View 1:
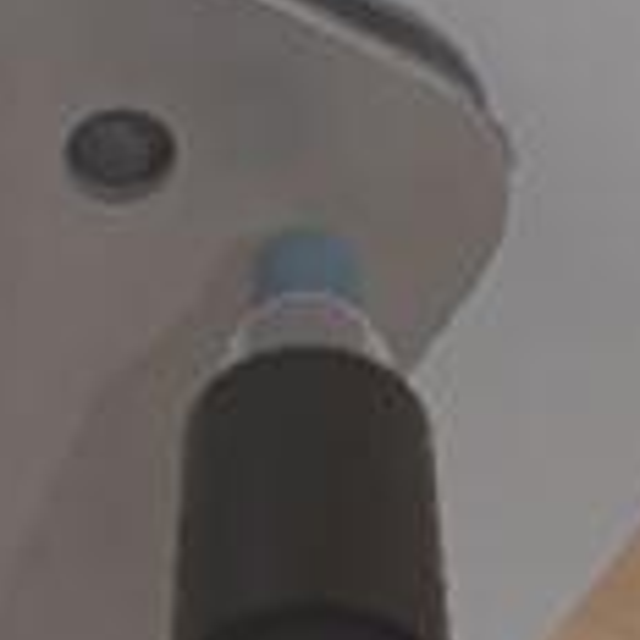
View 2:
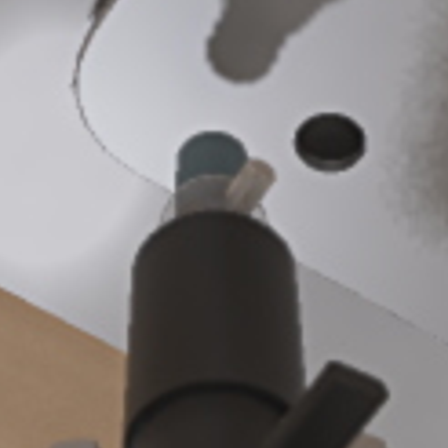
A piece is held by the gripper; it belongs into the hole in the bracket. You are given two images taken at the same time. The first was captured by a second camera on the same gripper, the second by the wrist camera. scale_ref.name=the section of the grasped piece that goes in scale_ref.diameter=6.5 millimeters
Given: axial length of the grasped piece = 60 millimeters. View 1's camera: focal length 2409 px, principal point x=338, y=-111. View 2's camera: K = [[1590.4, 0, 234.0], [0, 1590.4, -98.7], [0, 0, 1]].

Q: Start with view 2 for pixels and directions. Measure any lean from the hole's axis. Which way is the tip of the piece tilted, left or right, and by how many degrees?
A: Left, 5 degrees

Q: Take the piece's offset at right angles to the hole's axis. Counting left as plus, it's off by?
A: 11 mm

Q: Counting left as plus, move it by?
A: -11 mm

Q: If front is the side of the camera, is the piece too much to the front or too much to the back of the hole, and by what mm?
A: Too much to the front, 3 mm.
